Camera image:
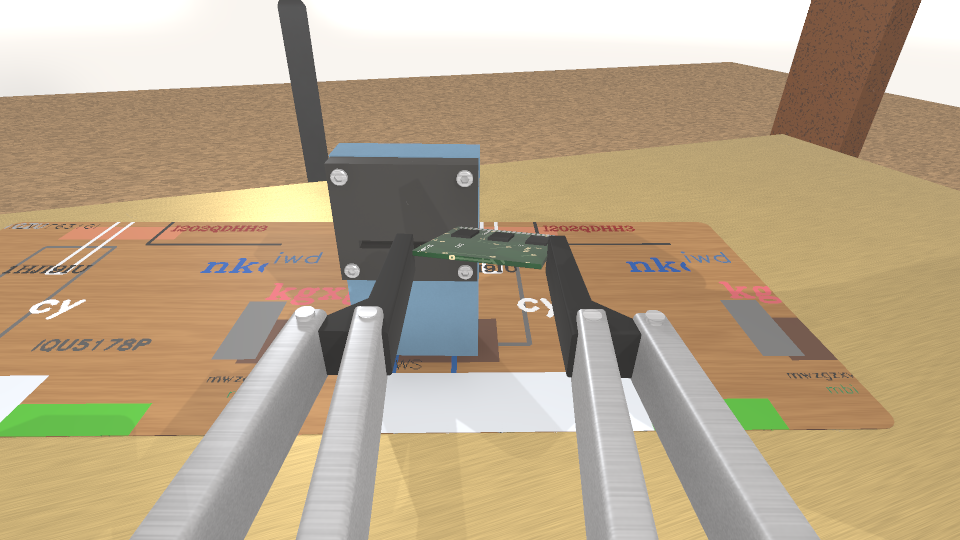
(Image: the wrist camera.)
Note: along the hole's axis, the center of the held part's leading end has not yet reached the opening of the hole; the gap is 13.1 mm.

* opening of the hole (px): (408, 245)
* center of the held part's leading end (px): (507, 232)
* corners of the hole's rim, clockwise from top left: (358, 240), (458, 241), (458, 249), (359, 248)
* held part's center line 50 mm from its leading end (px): (475, 258)
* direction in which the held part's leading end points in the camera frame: [0.25, -0.23, 0.94]
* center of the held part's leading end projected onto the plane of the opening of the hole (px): (506, 219)
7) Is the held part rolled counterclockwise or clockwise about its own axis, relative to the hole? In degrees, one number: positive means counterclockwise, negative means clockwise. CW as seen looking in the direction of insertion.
0
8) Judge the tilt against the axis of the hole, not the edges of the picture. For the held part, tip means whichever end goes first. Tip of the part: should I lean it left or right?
Left.
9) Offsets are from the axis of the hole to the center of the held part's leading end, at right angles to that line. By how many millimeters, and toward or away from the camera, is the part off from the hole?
17.6 mm toward the camera.
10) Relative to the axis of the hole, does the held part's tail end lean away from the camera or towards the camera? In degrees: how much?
towards, 15 degrees
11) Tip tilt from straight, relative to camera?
15° away from the camera.
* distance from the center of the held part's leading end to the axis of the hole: 0.0448 m
